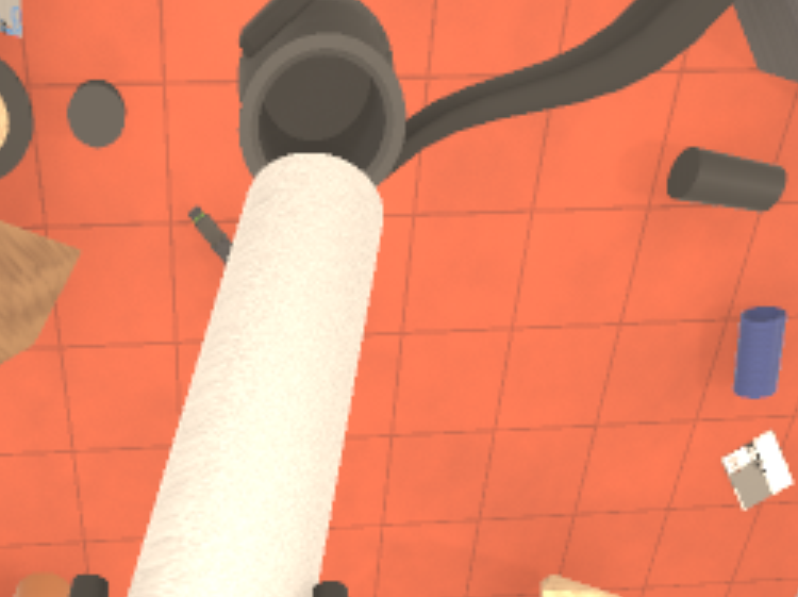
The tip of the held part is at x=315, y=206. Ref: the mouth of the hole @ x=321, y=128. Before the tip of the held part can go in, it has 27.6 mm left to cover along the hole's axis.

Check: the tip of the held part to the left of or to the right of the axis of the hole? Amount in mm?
2.7 mm left
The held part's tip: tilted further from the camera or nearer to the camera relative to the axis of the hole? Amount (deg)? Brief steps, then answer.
Tip at x=315, y=206
50 mm back along its center line: x=261, y=436
If it were straight, that would be at x=328, y=344
The difference has a component of 94.7 px further from the camera
At about 6.42 px/mm, that's 94.7 / 6.42 = 14.8 mm
Its back end leans asin(14.8 / 50) = 17° that way, so its tip points nearer to the camera
So: 17° nearer
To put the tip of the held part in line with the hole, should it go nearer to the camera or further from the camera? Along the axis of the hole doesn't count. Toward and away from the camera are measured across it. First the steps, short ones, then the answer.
Tip at x=315, y=206, hole at x=321, y=128
Gap along the axis ≈ 27.6 mm
Pushed straight in, it lands at x=310, y=157
Its miss has a component of 26.1 px further from the camera
Scale that way ≈ 5.43 px/mm
Offset = 26.1 / 5.43 = 4.8 mm
So: nearer
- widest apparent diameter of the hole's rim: 138 px
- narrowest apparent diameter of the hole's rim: 126 px
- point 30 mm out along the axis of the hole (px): x=328, y=180
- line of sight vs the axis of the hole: 15°
